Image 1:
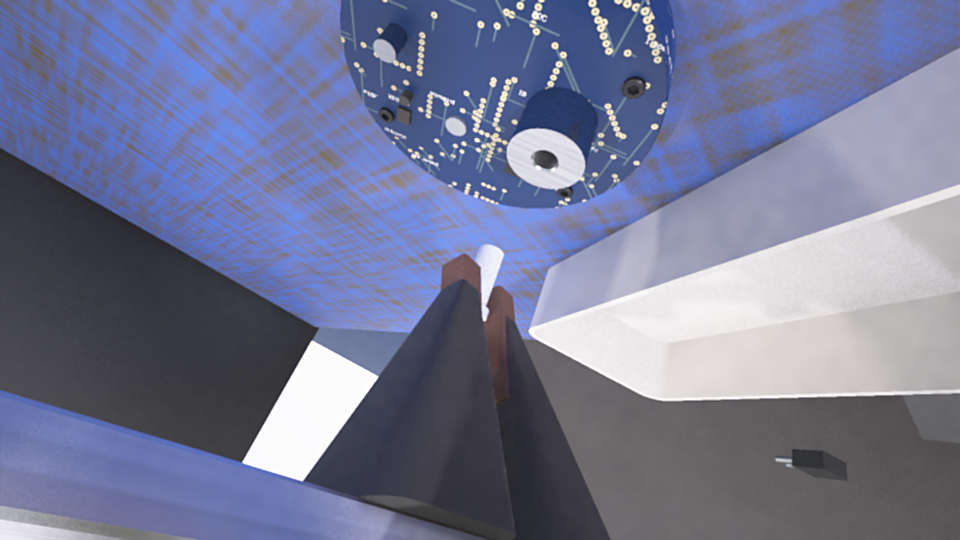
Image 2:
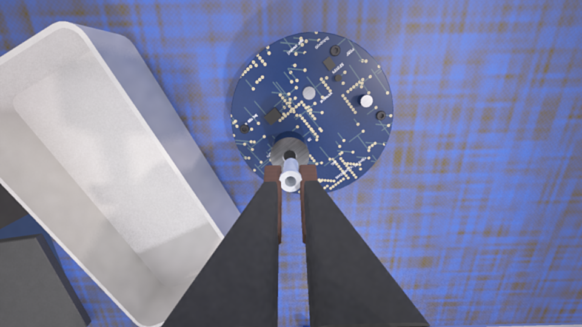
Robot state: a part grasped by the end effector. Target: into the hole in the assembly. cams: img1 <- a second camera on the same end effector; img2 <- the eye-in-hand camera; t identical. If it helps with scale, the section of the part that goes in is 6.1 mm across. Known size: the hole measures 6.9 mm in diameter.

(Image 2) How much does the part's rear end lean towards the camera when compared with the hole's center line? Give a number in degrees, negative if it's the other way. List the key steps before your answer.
Tip at (291, 164)
10 mm back along its center line: (290, 173)
If it were straight, that would be at (291, 173)
The difference has a component of 0.3 px away from the camera
At about 2.4 px/mm, that's 0.3 / 2.4 = 0.1 mm
Its rear end leans asin(0.1 / 10) = 1° that way, so its tip points towards the camera
=> -1
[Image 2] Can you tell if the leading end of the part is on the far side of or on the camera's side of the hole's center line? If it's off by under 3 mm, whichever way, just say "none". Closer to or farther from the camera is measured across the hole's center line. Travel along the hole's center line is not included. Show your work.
Image 2: tip at (291, 164), hole at (289, 156)
Image 1: tip at (491, 251), hole at (544, 161)
Let g be the gap along the axis, d the offset away from image 2's camera, and s the offset to the right in image 2
s ≈ 0.5 mm
In image 2 it looks 3.5 mm out along the axis: 0.31 g + 0.95 d - 0.01 s = 3.5
In image 1 it looks 24.2 mm out along the axis: 0.73 g - 0.5 d - 0.47 s = 24.2
Solving: g = 29.4 mm, d = -5.9 mm
=> camera's side
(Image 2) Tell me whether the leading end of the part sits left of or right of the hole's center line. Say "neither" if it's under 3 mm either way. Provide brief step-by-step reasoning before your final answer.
Tip at (291, 164), hole at (289, 156)
Gap along the axis ≈ 29.7 mm
Pushed straight in, it lands at (290, 146)
Its miss has a component of 1.0 px right
Scale that way ≈ 1.85 px/mm
Offset = 1.0 / 1.85 = 0.5 mm
=> neither
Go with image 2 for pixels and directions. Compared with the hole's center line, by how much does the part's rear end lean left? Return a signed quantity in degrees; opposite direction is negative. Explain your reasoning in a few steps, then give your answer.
Tip at (291, 164)
10 mm back along its center line: (290, 173)
If it were straight, that would be at (291, 173)
The difference has a component of 0.6 px left
At about 2.58 px/mm, that's 0.6 / 2.58 = 0.2 mm
Its rear end leans asin(0.2 / 10) = 1° that way, so its tip points right
=> +1
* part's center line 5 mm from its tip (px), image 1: (485, 268)
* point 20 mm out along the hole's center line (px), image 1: (523, 218)
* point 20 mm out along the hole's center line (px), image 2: (289, 169)
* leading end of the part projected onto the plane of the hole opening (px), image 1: (526, 165)
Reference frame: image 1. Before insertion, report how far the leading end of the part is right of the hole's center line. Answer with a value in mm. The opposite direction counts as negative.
-4.3
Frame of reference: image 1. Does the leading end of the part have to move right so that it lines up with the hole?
yes
